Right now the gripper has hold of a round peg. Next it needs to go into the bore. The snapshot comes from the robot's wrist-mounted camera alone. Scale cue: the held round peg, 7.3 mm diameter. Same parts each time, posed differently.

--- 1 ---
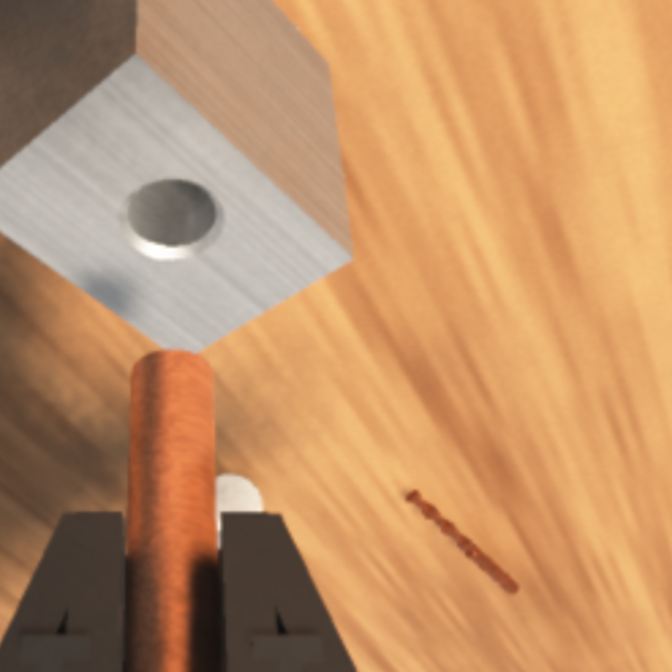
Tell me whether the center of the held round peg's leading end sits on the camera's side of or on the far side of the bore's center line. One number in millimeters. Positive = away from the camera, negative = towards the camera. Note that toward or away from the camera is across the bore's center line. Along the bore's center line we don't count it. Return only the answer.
0.0
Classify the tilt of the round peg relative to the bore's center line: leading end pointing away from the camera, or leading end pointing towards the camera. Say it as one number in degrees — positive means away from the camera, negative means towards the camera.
0
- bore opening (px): [171, 220]

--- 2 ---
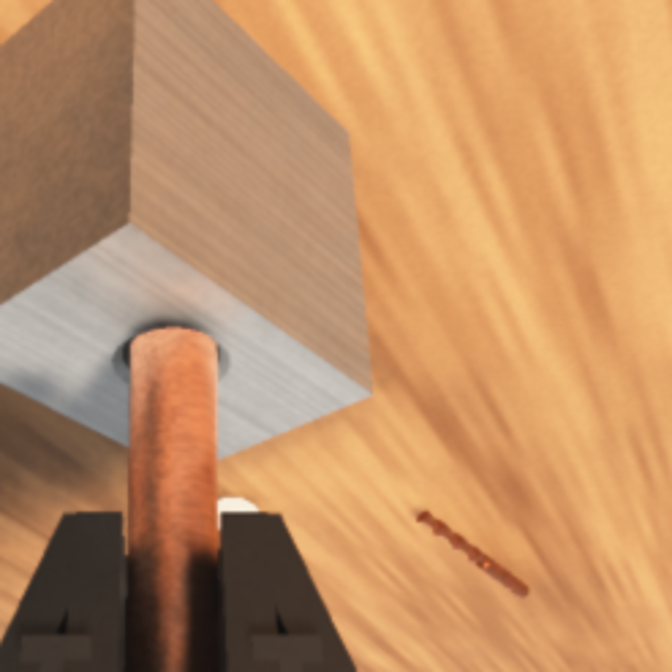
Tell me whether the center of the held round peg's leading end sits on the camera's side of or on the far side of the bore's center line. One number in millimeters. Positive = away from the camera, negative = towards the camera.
-3.8
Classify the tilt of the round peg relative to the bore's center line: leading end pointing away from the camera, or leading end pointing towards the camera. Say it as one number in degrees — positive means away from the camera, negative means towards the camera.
-8
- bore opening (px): [171, 363]
